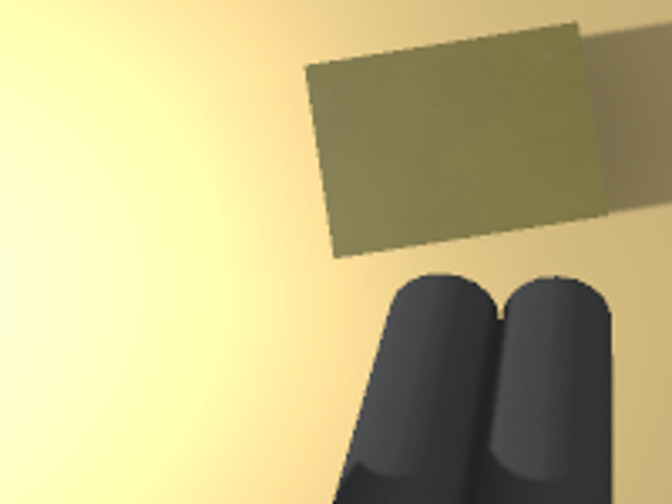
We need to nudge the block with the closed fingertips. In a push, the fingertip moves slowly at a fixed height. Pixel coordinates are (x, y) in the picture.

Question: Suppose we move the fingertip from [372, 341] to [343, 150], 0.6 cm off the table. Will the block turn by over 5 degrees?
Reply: Yes.
